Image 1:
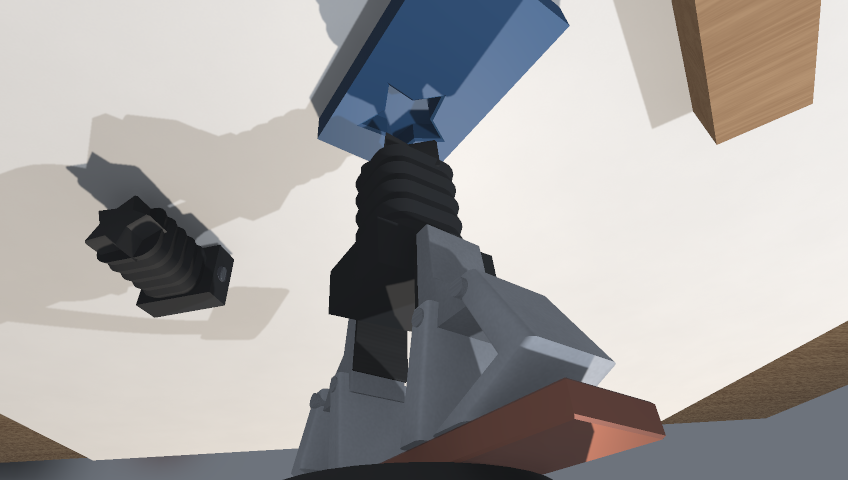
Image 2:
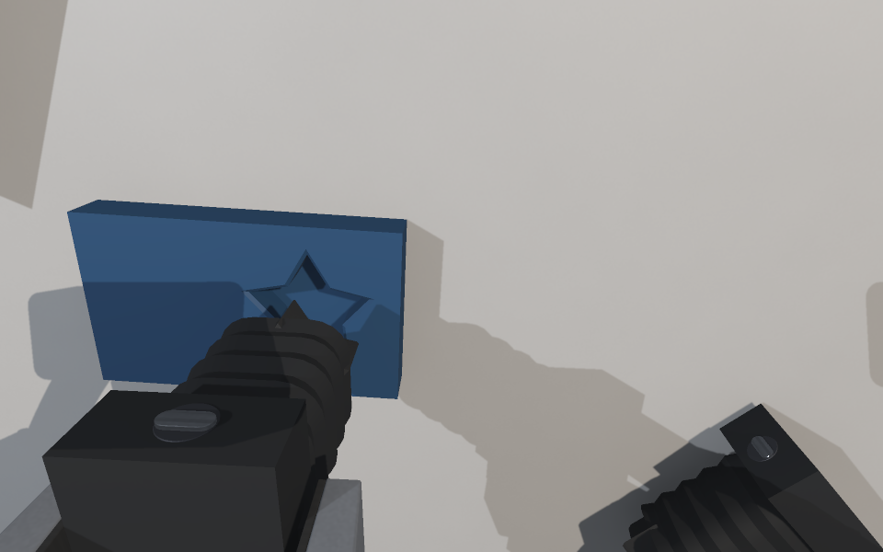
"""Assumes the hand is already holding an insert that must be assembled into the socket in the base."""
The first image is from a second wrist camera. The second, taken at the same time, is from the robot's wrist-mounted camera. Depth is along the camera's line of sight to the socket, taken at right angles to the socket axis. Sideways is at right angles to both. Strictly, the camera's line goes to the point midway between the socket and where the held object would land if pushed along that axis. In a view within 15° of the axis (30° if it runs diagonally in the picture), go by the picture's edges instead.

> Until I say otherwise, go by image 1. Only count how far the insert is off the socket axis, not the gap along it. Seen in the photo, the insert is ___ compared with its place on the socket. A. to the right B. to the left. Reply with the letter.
B
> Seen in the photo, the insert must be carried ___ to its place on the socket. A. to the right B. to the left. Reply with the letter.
A
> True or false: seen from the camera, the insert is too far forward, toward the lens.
False
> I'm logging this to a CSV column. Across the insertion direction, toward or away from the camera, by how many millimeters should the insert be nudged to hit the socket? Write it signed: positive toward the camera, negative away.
1.8
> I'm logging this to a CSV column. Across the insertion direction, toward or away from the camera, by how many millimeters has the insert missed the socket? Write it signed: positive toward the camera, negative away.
-1.8
